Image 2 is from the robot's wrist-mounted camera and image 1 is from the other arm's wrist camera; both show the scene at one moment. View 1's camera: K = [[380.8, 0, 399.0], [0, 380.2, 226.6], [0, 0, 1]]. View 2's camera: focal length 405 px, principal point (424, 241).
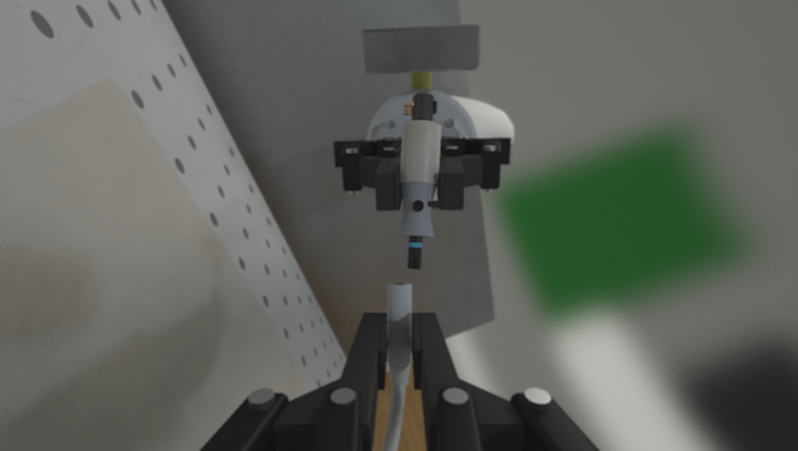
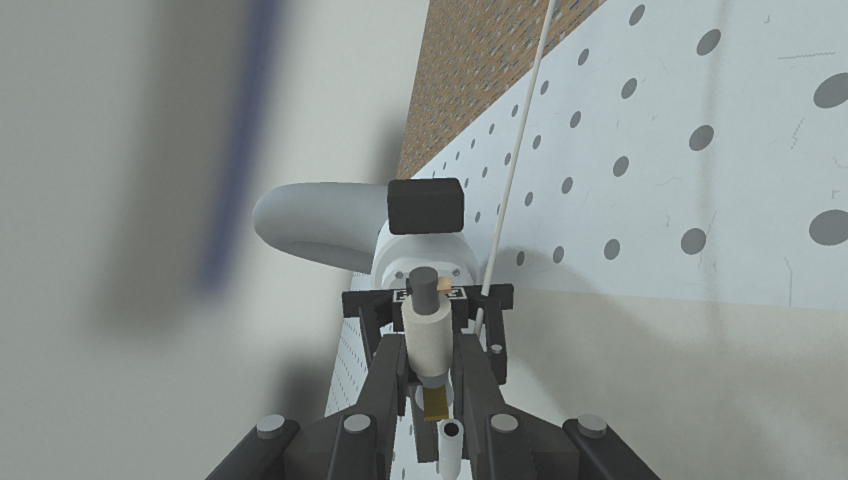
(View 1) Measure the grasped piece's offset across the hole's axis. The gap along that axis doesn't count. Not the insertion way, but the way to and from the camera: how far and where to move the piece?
2 mm farther from the camera

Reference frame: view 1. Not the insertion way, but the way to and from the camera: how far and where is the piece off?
2 mm too close to the camera

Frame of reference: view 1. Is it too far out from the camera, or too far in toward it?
Too far in toward the camera, 2 mm.

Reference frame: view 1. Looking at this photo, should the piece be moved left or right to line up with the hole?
It should be moved left.

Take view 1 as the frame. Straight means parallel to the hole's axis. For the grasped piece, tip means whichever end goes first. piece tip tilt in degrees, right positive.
-3

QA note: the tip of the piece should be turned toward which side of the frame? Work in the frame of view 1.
Right

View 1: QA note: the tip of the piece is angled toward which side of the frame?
Left
